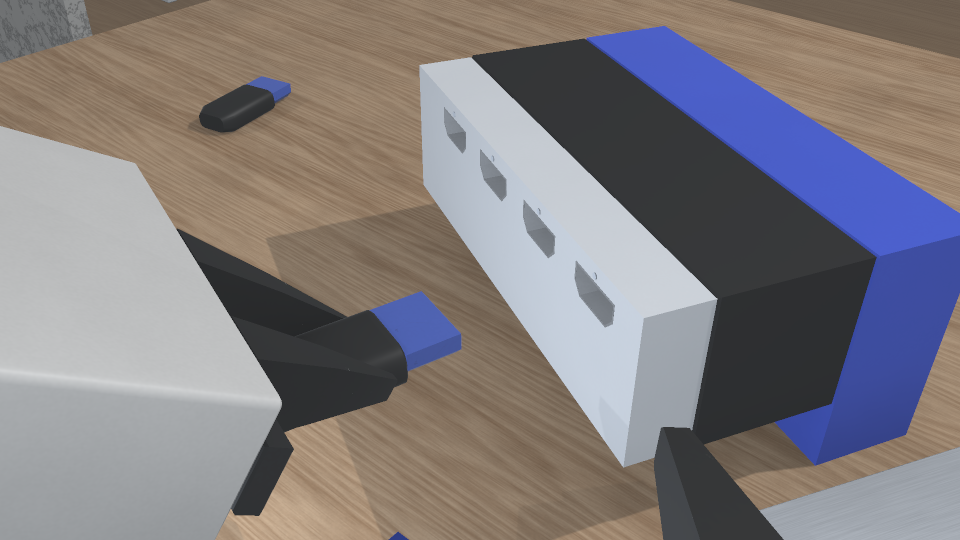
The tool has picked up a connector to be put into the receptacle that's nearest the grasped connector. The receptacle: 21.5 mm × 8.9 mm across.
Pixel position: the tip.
[441, 324]

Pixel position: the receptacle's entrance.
[593, 296]

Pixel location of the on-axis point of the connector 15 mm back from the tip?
[390, 344]

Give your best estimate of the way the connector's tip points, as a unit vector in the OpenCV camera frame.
[0.86, -0.31, 0.41]

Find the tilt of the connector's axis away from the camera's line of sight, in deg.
69

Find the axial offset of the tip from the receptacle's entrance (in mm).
45.2

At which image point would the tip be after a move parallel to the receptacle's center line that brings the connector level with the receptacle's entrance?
[595, 286]

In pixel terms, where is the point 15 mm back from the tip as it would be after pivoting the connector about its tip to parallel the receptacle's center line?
[387, 337]

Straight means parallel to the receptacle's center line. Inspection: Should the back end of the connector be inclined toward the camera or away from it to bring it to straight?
The back end should be inclined 6° away from the camera.

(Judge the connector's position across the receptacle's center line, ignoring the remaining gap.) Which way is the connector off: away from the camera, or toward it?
toward

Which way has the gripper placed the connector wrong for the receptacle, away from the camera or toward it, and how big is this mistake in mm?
Toward the camera, 2.8 mm.

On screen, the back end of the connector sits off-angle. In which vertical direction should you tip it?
Up

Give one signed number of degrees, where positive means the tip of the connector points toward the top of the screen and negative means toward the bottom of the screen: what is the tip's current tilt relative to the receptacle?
7
